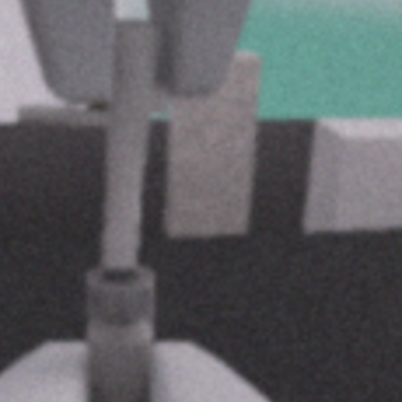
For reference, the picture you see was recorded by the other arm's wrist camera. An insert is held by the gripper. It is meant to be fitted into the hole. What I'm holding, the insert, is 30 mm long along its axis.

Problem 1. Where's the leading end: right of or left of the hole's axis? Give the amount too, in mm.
left, 0.2 mm
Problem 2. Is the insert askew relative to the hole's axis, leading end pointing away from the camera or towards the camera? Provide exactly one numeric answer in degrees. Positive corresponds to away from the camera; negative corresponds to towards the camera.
-3
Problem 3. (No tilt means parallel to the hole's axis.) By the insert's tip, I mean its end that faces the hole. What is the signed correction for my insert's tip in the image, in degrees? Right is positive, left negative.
3°
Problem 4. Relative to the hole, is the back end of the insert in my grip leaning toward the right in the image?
Yes
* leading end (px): (119, 262)
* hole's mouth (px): (120, 274)
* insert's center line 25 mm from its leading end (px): (131, 63)
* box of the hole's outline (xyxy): [102, 267, 138, 282]
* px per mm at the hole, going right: 8.0
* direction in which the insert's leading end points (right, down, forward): [-0.05, 0.94, 0.33]
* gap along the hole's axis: 1.3 mm
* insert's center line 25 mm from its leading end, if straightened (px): (119, 64)
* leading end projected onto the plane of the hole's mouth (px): (119, 271)
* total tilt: 4 degrees
